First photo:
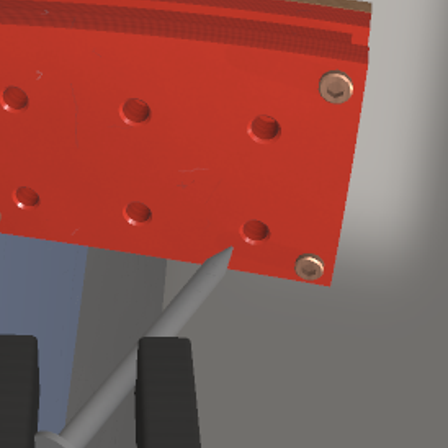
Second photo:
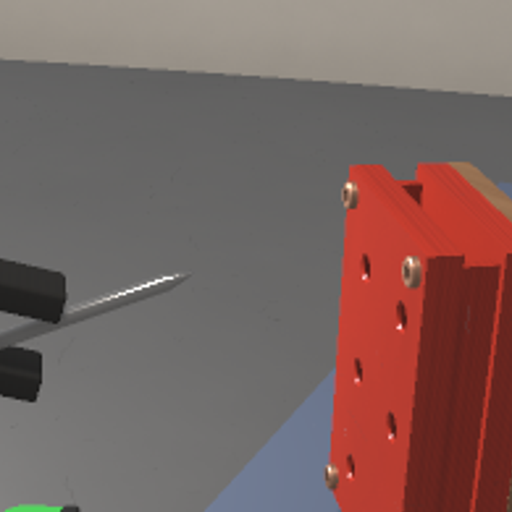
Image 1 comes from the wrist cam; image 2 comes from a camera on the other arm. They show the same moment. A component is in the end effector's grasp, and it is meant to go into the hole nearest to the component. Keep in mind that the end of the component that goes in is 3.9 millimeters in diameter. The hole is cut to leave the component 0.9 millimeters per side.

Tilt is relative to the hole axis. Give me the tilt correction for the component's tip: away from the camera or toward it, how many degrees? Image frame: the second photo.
Away from the camera, 6°
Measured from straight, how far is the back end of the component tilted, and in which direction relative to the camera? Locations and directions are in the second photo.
6°, away from the camera
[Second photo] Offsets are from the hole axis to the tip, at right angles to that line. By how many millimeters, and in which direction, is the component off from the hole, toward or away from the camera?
1.3 mm away from the camera
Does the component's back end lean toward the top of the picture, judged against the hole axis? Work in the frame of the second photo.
No
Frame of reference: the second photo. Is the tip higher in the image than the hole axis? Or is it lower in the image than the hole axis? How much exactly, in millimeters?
Higher, 0.5 mm
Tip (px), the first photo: [231, 247]
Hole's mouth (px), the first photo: [264, 129]
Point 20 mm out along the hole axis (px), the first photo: [249, 186]
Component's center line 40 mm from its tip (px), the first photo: [94, 414]
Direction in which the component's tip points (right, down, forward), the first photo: [0.56, -0.64, 0.52]
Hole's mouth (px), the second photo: [365, 267]
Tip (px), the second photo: [191, 273]
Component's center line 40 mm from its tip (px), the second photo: [20, 333]
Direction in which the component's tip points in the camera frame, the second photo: [0.93, -0.32, 0.16]
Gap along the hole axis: 39.5 mm
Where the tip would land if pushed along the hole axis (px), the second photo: [364, 265]
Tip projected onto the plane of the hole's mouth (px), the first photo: [264, 124]
